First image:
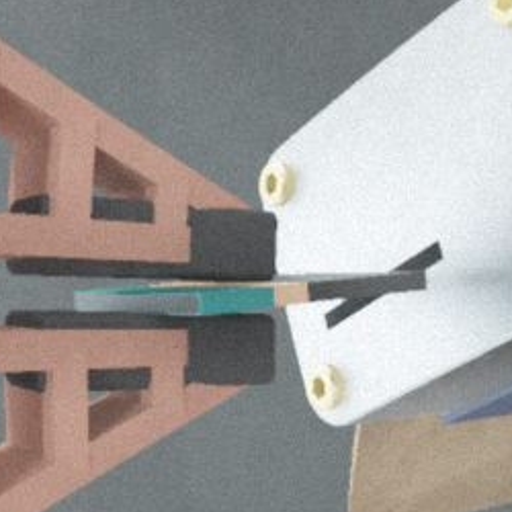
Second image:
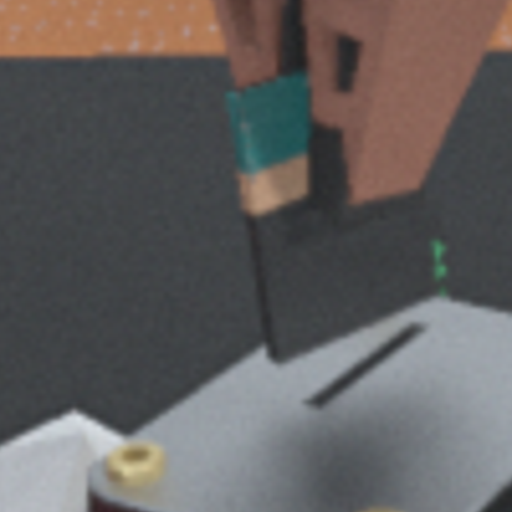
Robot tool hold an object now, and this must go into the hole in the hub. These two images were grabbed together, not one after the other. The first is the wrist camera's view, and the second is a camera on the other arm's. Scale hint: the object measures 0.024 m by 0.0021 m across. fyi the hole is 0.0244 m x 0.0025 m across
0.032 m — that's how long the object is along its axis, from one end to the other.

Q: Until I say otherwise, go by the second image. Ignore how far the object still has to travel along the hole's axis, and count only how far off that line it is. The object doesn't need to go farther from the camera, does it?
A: Yes, it does.
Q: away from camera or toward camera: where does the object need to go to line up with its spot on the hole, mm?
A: away from camera, 1.7 mm
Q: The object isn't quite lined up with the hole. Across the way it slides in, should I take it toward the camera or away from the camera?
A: away
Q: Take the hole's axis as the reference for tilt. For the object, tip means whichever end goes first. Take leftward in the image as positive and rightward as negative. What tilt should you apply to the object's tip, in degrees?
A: 6.4°
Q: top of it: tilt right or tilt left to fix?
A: right
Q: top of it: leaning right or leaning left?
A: left
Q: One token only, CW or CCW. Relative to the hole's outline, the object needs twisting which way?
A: CCW
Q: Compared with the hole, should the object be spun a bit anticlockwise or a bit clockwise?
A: anticlockwise
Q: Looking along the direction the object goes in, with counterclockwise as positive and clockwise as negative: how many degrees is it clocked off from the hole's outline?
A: -22.4°
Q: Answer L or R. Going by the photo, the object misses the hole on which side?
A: L
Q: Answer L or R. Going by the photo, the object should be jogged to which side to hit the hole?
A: R
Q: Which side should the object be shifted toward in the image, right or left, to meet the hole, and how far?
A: Right, 0.8 mm
